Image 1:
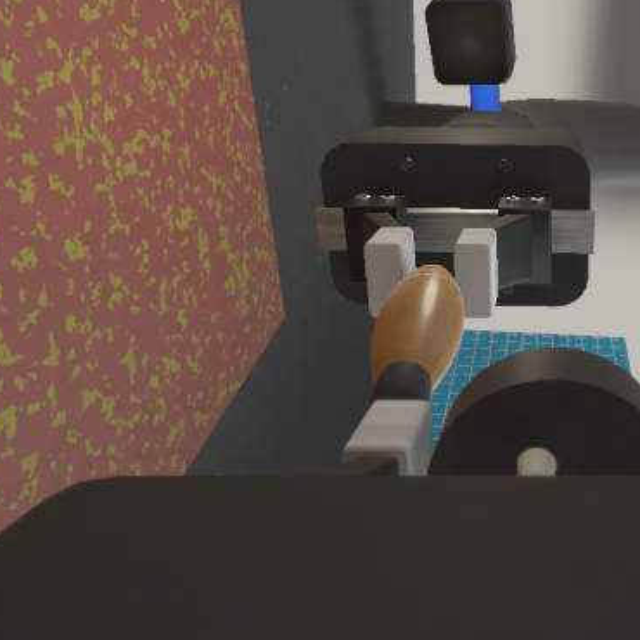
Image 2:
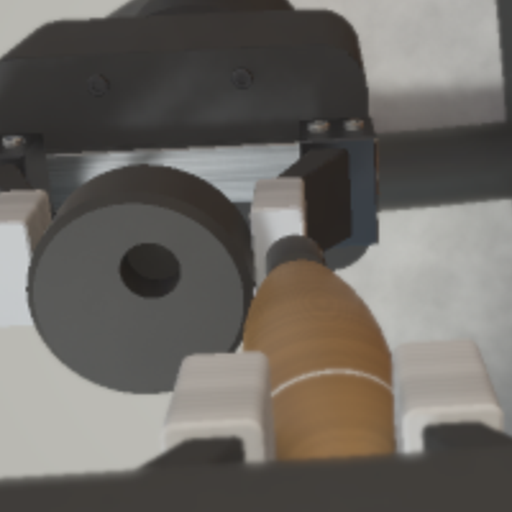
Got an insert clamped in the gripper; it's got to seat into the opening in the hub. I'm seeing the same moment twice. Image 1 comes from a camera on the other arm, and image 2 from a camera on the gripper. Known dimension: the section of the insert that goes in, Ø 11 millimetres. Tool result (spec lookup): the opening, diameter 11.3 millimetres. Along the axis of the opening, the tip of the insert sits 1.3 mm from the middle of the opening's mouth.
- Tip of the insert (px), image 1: (398, 413)
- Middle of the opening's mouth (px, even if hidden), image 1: (539, 420)
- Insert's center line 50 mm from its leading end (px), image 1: (422, 313)
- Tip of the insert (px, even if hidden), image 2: (294, 262)
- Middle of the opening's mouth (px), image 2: (150, 270)
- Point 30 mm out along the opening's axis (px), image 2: (122, 350)
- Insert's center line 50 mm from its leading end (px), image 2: (320, 374)
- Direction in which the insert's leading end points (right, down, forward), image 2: [-0.14, -0.26, 0.95]
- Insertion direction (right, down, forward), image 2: [-0.05, -0.36, 0.93]
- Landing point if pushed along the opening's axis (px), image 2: (294, 259)
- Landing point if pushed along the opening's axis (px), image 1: (396, 416)
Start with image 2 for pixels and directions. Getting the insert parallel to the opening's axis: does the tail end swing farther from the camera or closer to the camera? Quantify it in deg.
Farther, 7 deg
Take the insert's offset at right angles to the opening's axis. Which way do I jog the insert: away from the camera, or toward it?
away
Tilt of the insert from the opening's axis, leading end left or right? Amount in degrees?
Left, 4 deg
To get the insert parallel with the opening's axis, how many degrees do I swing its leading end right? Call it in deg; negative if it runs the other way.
4
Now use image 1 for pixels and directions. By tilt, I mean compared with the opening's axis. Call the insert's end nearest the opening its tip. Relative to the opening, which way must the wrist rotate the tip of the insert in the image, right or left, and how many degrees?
Left, 7 degrees
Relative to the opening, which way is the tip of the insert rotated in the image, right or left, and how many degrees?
Right, 7 degrees
